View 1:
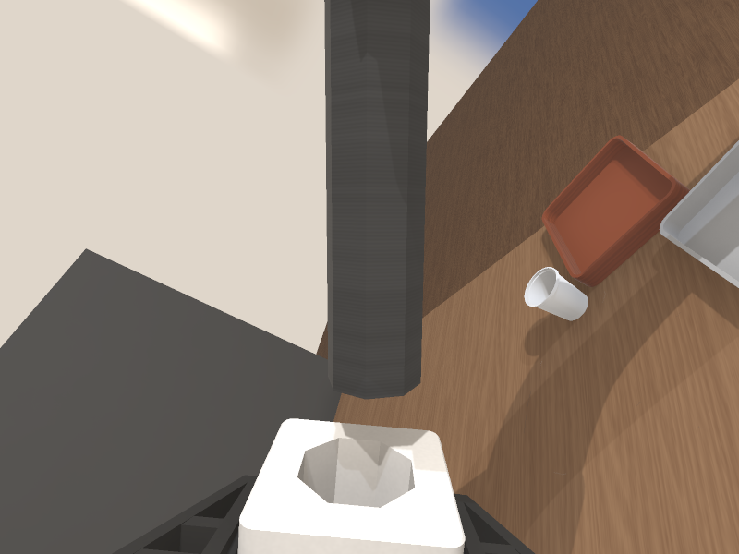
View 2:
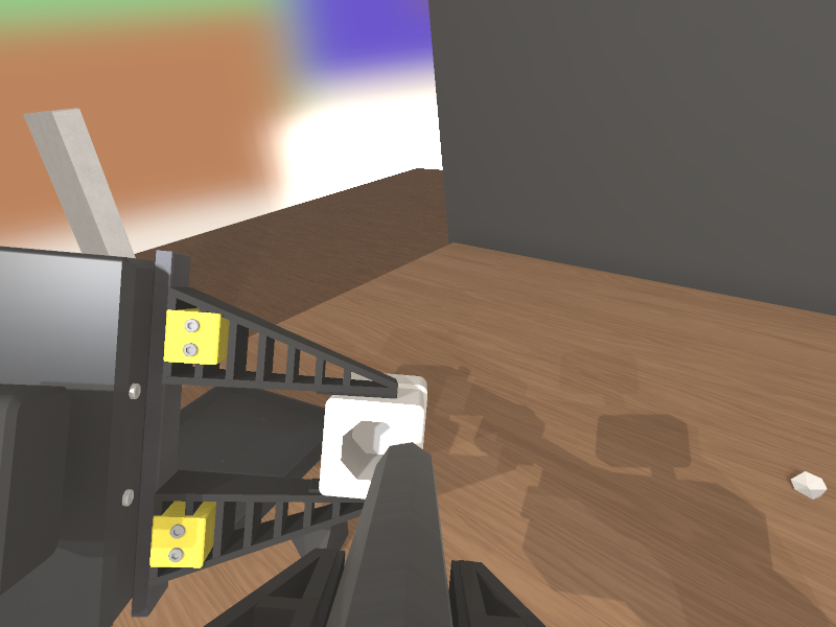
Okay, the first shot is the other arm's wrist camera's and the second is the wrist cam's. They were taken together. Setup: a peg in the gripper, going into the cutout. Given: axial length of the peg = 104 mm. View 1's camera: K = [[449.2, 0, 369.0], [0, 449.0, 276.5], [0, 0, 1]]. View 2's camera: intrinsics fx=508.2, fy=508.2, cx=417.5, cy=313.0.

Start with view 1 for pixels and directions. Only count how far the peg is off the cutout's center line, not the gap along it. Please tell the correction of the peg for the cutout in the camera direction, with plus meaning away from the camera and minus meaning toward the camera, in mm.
-12.3 mm
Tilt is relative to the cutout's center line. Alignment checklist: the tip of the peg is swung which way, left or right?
right
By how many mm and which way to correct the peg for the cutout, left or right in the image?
1.7 mm left
